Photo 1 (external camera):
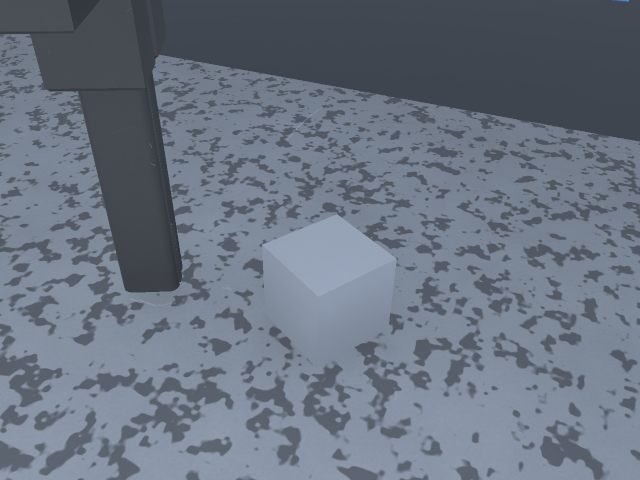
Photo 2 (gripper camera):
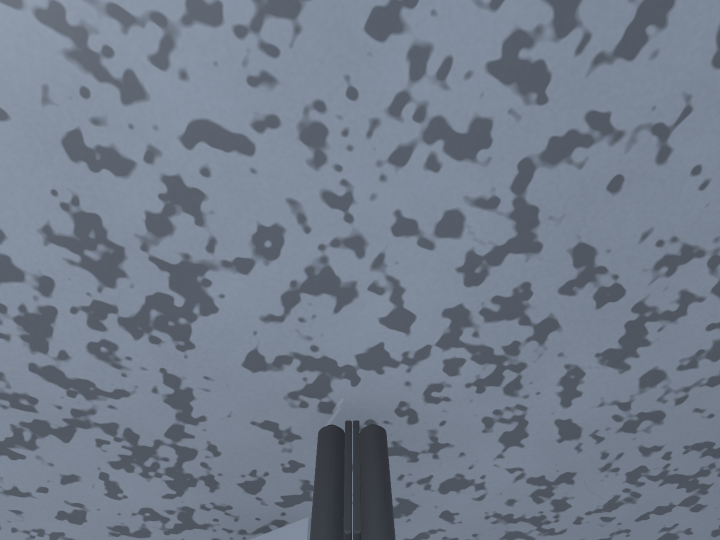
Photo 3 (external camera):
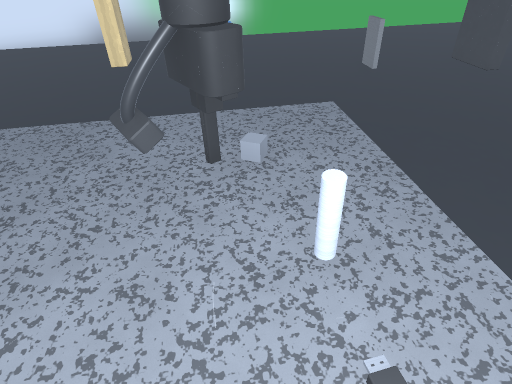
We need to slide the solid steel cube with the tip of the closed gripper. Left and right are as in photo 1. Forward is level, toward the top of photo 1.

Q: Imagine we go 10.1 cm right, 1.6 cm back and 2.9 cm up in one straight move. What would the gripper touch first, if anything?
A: The solid steel cube
